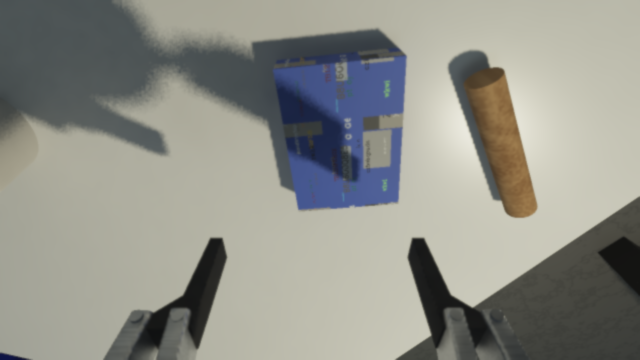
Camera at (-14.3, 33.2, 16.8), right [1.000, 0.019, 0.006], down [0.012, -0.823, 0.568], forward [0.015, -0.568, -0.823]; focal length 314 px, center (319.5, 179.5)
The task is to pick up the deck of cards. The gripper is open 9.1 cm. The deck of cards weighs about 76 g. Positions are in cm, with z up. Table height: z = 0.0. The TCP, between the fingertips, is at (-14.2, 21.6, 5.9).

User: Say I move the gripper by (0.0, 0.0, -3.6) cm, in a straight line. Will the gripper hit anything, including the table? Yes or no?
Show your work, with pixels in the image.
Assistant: Path of the gripper's tip: (317, 247) to (317, 202)
Height above the table: 5.9 cm to 2.3 cm
Nothing is in the way.
Answer: No

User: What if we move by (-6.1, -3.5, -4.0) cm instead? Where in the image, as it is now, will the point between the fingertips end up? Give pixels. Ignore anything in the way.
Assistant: (224, 239)

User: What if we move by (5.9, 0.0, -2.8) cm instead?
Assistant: (421, 212)

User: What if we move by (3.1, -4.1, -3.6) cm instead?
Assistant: (363, 250)

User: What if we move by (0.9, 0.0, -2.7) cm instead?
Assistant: (333, 211)

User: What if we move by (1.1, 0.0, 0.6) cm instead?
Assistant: (341, 258)
